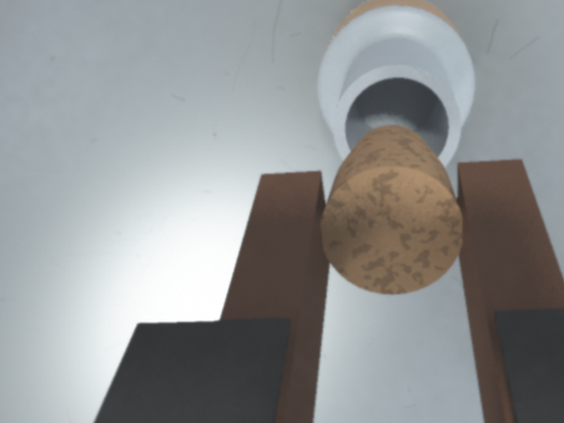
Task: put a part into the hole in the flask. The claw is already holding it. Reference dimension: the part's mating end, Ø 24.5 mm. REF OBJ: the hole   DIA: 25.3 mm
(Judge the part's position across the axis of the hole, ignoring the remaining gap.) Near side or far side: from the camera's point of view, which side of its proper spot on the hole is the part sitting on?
Far side

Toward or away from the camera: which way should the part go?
Toward the camera

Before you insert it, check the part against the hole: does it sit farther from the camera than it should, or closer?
Farther

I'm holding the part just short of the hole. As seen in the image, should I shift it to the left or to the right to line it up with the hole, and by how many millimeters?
To the right, 1.4 mm

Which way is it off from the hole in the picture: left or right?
Left

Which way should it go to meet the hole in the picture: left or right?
Right
